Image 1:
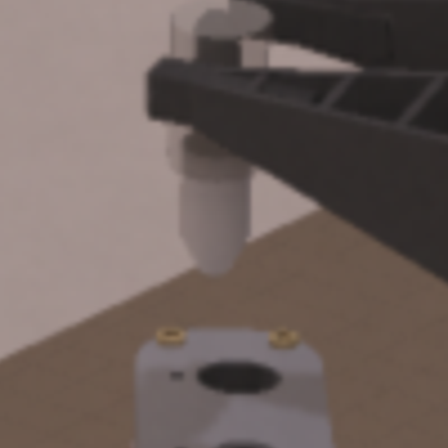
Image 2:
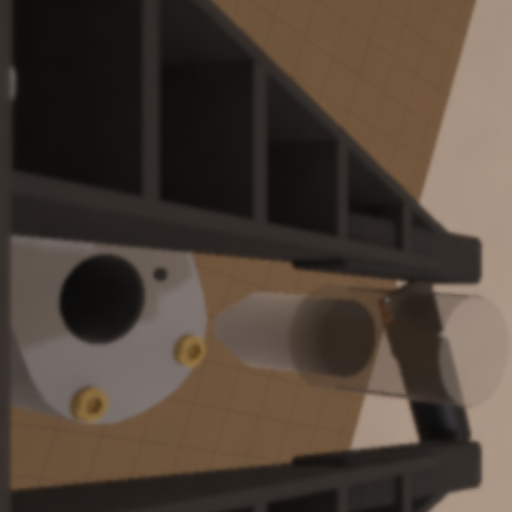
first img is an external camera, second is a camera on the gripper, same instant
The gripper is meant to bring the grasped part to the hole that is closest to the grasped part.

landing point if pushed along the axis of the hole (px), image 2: [136, 308]
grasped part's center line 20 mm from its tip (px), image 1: [217, 146]
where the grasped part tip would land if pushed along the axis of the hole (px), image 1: [210, 367]
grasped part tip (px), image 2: [227, 326]
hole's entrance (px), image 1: [238, 377]
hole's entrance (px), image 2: [103, 299]
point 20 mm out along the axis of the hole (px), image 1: [243, 253]
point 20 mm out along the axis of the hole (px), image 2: [219, 321]
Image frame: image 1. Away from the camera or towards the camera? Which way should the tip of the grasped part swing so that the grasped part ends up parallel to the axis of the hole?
towards
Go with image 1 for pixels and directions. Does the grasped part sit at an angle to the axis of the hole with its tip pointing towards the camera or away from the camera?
away
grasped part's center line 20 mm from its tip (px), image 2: [345, 338]
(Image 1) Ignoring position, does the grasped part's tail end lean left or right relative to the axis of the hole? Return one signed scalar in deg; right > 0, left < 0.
0
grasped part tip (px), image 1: [213, 267]
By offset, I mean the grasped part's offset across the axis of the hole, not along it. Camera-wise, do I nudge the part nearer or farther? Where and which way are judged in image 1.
nearer
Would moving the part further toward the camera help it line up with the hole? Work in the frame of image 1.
Yes
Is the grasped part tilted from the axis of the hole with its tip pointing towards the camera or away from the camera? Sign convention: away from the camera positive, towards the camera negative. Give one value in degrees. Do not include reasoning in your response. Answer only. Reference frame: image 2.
2
